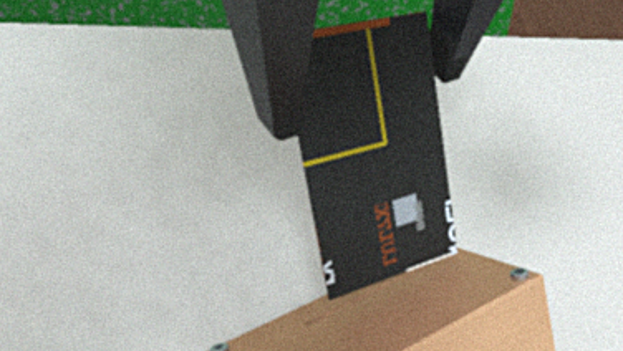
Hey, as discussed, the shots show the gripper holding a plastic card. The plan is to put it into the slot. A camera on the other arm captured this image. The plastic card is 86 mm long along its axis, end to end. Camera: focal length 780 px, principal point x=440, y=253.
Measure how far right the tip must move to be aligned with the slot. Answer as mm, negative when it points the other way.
-9.0
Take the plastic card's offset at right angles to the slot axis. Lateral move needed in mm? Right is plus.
-9.0 mm
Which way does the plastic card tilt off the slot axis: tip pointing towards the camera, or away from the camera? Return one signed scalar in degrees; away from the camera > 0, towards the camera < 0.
-3.0
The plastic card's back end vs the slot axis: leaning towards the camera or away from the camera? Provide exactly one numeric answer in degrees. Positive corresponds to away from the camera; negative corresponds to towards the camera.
+3.0
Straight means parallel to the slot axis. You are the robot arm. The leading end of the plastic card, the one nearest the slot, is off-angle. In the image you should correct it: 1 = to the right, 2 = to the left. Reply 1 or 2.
1
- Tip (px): x=396, y=275
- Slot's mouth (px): x=373, y=290
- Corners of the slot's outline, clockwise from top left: x=305, y=323, x=433, y=260, x=436, y=261, x=308, y=324
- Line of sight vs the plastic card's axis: 69.6°
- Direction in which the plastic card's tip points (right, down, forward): [0.13, 0.94, 0.33]
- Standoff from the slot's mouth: 3.6 mm
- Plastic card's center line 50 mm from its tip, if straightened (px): x=362, y=138
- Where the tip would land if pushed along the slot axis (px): x=398, y=284
